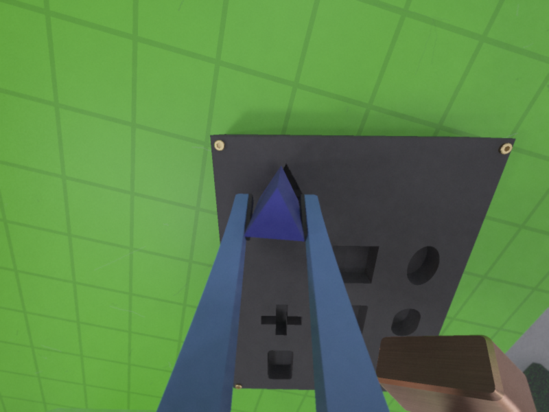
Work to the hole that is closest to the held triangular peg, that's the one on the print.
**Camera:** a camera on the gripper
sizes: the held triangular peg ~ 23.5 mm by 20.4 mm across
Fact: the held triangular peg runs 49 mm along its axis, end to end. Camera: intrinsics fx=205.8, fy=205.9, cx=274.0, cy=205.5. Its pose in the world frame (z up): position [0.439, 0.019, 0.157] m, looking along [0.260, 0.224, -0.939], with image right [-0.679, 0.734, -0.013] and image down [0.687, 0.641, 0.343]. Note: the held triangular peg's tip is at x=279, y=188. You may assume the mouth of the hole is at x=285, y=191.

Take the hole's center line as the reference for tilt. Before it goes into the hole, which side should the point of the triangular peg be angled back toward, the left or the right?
It should be angled back toward the left.

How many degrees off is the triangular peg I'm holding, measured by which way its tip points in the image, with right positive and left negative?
3°

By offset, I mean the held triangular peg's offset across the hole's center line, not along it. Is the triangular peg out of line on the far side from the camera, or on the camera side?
On the camera side, 3.2 mm.

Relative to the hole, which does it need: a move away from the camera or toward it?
away

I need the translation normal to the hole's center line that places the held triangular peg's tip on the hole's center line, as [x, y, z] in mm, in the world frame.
[-0.3, 4.6, 0.0]

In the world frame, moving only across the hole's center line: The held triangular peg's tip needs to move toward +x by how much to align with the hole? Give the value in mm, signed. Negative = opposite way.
-0.3

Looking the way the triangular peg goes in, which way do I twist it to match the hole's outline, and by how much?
Counterclockwise, 3°

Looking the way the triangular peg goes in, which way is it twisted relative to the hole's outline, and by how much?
Clockwise, 3°

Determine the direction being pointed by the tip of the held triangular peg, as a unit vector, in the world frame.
[-0.03, 0.03, -1.00]

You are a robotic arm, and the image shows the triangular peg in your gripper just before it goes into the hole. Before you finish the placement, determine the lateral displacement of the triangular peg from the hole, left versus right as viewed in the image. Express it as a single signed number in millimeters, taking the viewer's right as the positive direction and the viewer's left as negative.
-3.3 mm

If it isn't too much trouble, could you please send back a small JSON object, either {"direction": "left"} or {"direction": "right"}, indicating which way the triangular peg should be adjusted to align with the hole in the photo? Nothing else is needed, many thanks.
{"direction": "right"}

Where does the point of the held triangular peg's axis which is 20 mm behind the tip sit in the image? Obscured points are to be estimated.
x=278, y=198

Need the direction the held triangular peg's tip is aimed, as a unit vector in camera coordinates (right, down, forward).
[0.06, -0.34, 0.94]

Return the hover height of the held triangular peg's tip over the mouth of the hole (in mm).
3.1

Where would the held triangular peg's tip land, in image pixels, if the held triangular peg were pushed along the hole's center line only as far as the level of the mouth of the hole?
x=279, y=187

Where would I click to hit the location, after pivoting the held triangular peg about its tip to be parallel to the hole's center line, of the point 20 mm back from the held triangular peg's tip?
x=280, y=198
